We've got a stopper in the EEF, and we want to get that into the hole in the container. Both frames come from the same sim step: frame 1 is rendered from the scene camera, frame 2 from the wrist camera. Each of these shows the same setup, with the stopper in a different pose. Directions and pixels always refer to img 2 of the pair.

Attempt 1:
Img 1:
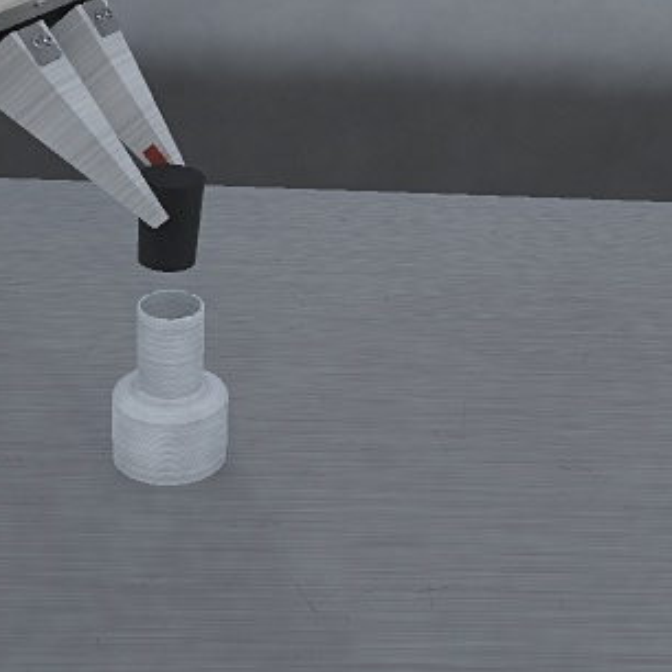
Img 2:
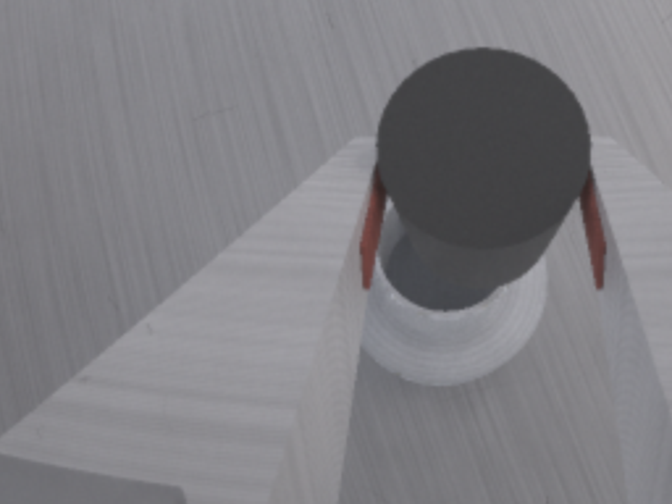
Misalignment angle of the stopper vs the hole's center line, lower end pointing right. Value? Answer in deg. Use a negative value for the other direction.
2.6

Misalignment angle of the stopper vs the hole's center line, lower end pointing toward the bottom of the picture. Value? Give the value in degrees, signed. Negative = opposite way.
2.1

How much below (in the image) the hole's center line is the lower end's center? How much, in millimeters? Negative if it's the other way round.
0
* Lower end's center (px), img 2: (480, 218)
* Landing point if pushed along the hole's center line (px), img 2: (473, 244)

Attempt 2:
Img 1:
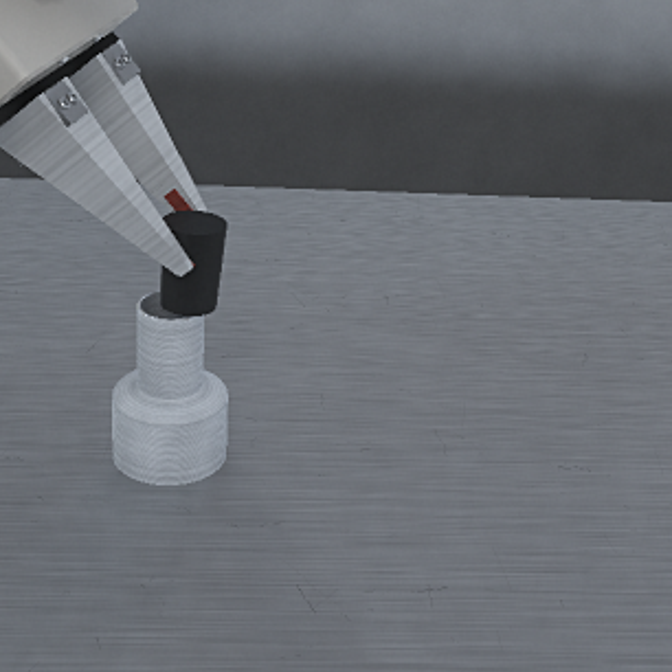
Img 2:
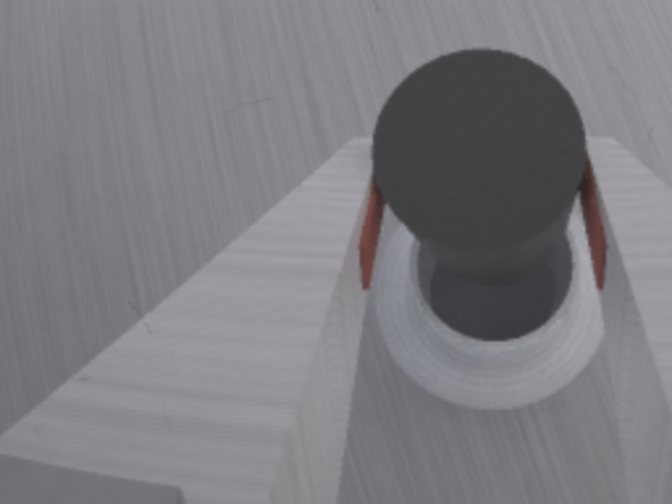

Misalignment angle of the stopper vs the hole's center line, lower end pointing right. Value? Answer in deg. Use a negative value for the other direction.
3.6

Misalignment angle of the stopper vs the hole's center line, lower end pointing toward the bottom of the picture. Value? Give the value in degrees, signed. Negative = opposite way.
2.3

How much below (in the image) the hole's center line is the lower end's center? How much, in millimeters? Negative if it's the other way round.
-8
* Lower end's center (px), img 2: (494, 216)
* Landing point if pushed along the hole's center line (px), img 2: (494, 218)

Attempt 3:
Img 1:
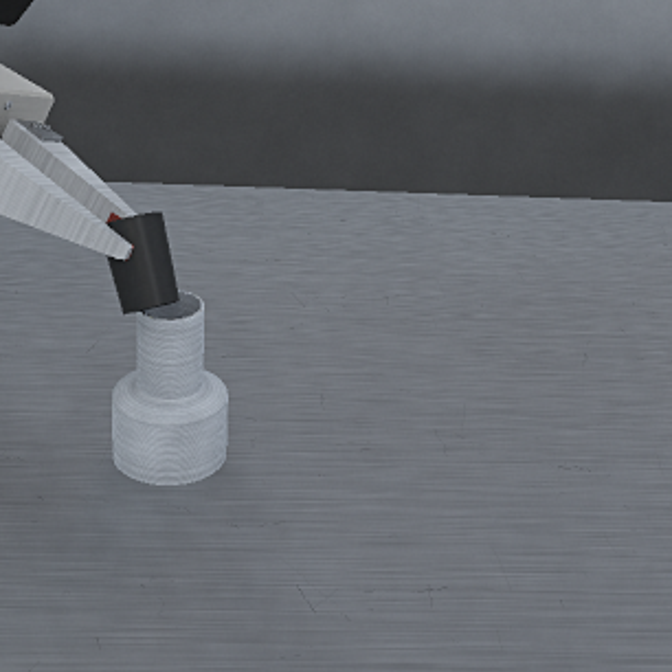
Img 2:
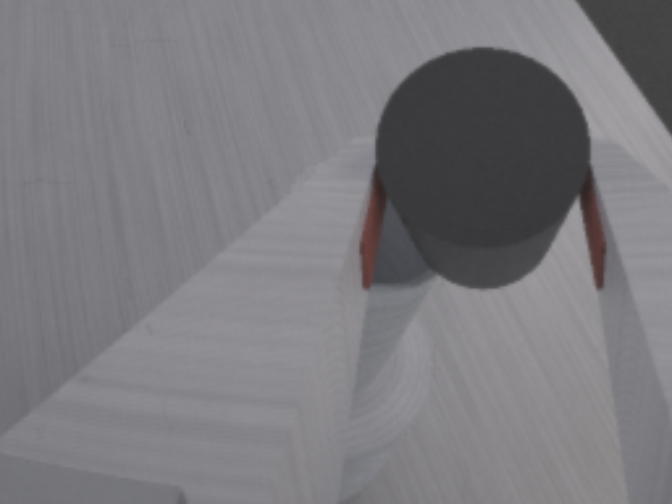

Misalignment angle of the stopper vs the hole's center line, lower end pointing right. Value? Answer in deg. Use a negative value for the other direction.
9.6

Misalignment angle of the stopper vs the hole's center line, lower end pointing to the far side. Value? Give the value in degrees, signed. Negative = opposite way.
31.2

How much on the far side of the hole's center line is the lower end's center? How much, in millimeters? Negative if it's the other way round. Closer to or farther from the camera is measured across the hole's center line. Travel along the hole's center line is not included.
6
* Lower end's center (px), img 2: (482, 219)
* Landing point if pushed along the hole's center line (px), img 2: (468, 243)
